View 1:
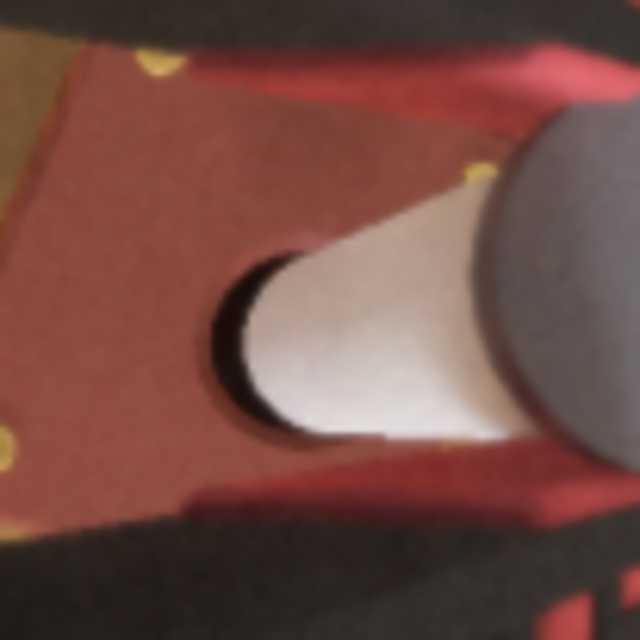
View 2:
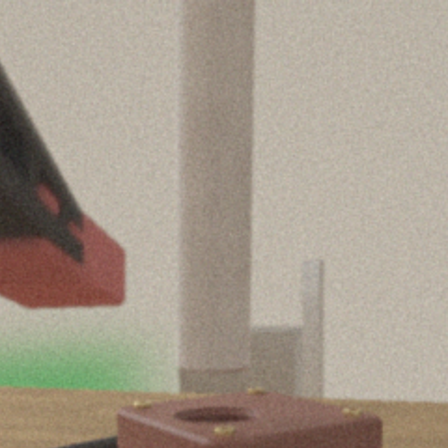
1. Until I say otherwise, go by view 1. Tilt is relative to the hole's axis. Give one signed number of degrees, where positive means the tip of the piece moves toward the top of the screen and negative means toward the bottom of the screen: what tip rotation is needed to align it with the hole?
2
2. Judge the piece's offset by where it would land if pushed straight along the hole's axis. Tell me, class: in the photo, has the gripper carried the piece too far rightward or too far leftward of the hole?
It has carried it too far rightward.
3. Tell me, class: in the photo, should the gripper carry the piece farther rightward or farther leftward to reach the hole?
It should carry it farther leftward.
